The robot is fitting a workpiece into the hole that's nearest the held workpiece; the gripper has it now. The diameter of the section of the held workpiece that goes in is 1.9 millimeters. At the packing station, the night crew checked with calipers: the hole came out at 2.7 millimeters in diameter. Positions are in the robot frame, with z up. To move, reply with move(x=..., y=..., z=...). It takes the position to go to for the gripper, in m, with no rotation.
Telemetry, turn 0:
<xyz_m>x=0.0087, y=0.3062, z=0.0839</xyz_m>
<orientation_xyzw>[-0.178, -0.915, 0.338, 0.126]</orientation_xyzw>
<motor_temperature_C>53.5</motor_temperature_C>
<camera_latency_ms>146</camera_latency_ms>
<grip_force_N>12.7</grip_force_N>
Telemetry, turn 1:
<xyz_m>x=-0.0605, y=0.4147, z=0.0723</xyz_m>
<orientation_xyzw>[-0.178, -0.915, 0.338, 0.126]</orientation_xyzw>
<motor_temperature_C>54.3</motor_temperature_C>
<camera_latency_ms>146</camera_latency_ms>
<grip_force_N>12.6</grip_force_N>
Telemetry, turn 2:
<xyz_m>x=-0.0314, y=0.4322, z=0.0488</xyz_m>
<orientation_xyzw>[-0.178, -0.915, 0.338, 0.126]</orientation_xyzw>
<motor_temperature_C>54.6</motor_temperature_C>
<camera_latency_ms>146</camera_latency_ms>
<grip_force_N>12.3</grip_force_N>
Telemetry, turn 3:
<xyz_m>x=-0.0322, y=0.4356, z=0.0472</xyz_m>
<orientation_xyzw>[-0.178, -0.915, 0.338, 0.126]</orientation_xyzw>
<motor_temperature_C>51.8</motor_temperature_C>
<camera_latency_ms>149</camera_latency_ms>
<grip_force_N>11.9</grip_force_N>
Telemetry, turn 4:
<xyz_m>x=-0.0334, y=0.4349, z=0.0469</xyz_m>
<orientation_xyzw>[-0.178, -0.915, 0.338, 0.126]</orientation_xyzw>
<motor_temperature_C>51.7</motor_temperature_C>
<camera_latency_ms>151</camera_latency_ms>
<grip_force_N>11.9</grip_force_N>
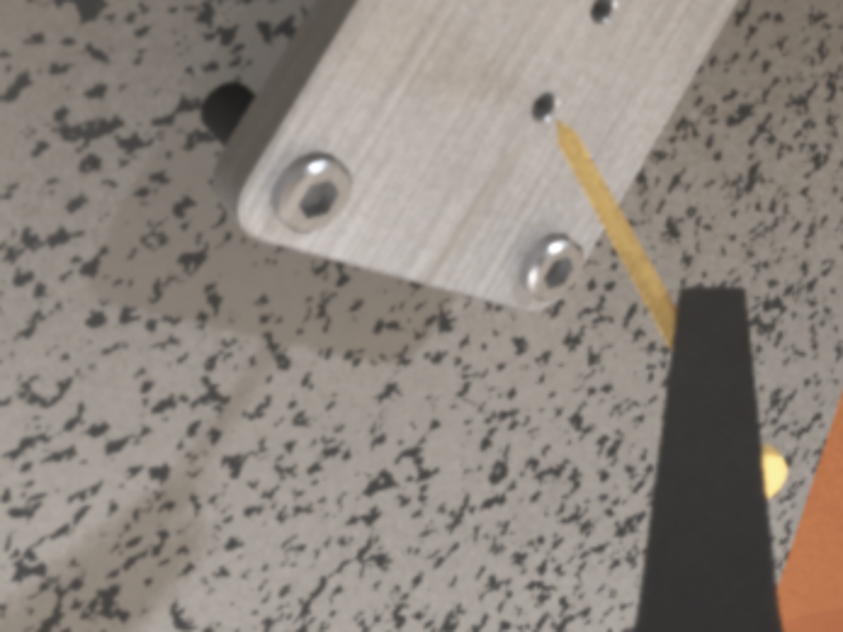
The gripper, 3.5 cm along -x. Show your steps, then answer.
Now at x=-0.0334, y=0.4349, z=0.0469
Move by x=-0.0350, y=0.0000, z=0.0000
x: -0.0334 - 0.0350 = -0.0684
y: 0.4349 + 0.0000 = 0.4349
z: 0.0469 + 0.0000 = 0.0469
Final answer: move(x=-0.0684, y=0.4349, z=0.0469)

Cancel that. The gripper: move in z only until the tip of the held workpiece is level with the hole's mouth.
move(x=-0.0334, y=0.4349, z=0.0440)
